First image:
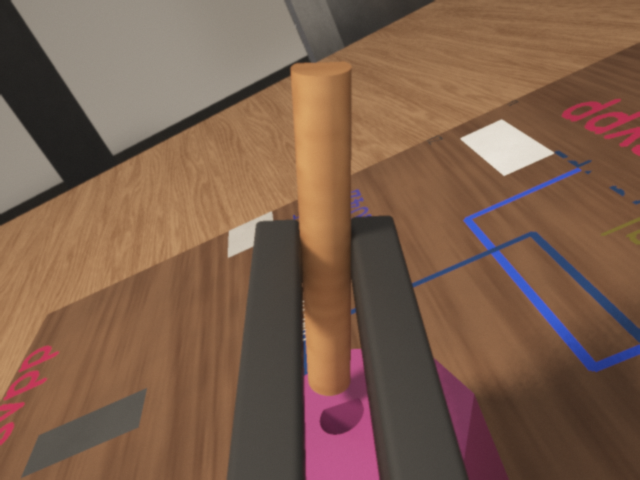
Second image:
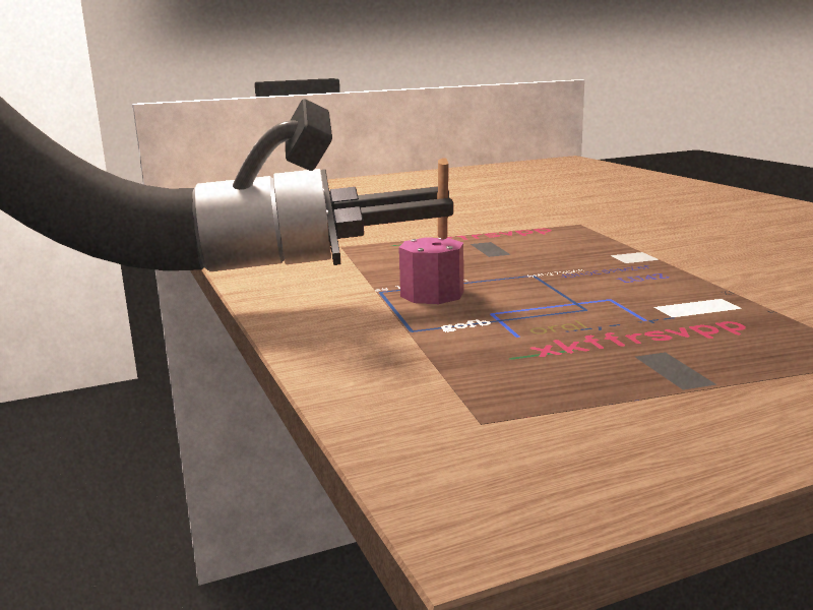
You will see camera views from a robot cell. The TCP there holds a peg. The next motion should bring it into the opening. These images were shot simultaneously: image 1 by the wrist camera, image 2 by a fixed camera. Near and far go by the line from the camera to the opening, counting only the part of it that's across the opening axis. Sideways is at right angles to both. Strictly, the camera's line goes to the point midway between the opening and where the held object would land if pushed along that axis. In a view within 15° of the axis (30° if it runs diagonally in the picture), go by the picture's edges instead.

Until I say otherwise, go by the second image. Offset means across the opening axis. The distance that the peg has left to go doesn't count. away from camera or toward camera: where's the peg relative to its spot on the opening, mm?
away from camera, 0.8 mm

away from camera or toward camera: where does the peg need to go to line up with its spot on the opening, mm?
toward camera, 0.8 mm

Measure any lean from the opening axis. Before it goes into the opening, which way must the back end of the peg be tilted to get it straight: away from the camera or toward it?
The back end must be tilted 22° away from the camera.

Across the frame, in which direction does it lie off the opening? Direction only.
right
